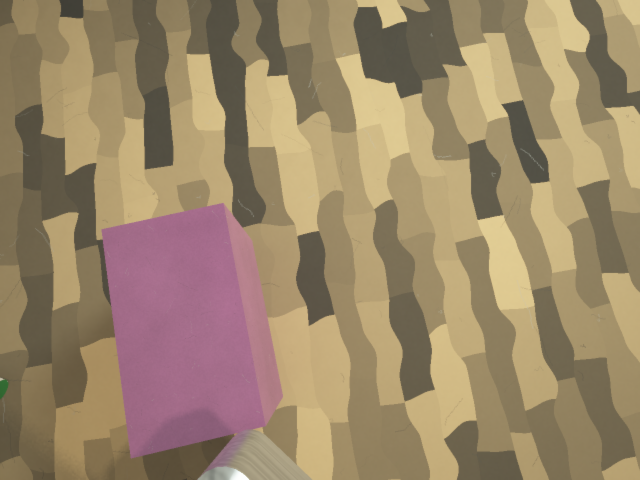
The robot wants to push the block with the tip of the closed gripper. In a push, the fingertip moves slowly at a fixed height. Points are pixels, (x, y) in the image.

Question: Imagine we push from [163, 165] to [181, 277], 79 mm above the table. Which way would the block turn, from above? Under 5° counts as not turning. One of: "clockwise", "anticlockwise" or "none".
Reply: none
